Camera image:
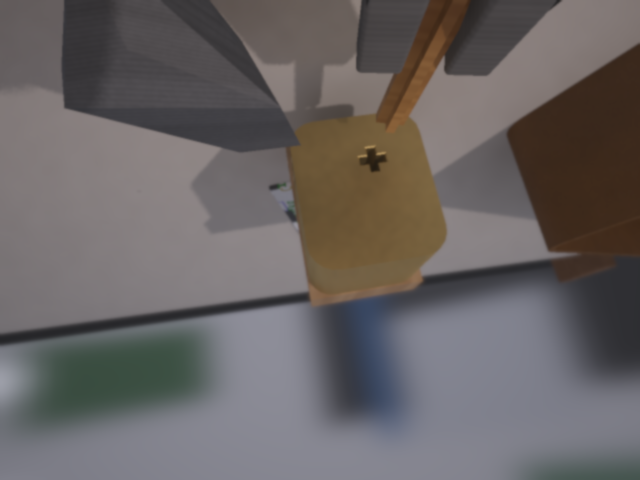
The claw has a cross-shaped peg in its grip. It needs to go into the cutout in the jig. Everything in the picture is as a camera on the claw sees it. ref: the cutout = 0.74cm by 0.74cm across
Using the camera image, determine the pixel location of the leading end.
(389, 119)
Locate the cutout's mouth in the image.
(372, 159)
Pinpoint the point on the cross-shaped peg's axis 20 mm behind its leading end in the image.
(417, 64)
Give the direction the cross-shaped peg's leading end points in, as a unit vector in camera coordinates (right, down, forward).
[-0.13, 0.25, 0.96]
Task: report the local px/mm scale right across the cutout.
3.7
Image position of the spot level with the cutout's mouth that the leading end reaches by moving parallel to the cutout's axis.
(382, 144)
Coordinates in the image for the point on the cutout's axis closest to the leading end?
(379, 135)
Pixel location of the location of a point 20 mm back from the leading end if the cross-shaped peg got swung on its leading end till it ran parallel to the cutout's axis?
(407, 59)
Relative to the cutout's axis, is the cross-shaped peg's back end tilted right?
yes
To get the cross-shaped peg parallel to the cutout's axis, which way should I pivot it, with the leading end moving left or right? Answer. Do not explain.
right
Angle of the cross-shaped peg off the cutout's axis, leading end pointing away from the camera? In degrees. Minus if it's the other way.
+1
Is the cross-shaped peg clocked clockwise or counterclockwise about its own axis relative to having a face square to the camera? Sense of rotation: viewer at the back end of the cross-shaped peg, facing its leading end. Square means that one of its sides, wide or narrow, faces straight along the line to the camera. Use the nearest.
counterclockwise
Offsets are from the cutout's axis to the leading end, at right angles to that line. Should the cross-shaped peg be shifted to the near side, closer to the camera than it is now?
Yes
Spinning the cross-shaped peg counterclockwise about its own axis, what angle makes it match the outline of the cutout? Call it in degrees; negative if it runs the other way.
+12
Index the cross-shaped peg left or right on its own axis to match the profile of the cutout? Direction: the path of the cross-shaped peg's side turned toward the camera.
right
